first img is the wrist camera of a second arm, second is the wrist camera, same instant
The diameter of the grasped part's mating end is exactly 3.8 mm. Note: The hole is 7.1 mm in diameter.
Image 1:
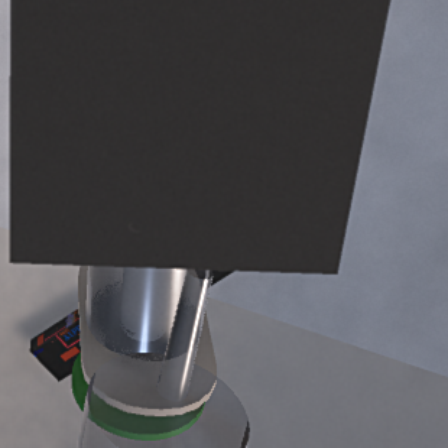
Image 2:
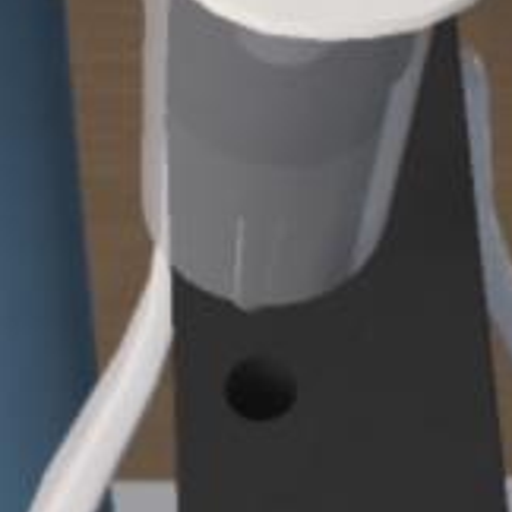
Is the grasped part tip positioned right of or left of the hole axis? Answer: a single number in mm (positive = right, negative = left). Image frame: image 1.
-0.6
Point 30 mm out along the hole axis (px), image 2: (239, 239)
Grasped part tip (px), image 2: (251, 296)
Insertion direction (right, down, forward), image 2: [0.21, 0.48, 0.85]
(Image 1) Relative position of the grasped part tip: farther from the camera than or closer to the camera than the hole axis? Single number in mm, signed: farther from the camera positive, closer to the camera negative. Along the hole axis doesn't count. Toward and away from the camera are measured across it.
1.9
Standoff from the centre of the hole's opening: 15.6 mm
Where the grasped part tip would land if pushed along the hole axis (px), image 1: (212, 161)
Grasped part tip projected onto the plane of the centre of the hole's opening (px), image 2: (261, 369)
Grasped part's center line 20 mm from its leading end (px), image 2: (263, 200)
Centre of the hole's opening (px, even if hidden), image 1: (216, 171)
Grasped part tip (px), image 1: (200, 271)
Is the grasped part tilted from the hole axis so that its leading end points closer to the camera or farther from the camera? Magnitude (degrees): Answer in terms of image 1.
5° farther
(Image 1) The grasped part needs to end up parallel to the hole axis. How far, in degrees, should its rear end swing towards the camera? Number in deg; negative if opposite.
-5
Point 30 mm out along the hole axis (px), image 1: (193, 374)
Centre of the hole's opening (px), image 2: (260, 388)
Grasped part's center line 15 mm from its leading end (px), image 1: (176, 370)
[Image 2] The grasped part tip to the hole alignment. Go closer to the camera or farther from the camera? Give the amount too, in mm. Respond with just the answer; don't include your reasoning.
2.0 mm closer
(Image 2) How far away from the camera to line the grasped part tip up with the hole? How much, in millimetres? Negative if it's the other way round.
-2.0
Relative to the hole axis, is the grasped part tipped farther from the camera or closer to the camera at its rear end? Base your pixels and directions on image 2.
Closer
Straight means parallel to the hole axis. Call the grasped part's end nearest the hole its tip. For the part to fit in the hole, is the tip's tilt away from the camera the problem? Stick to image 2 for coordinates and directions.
Yes
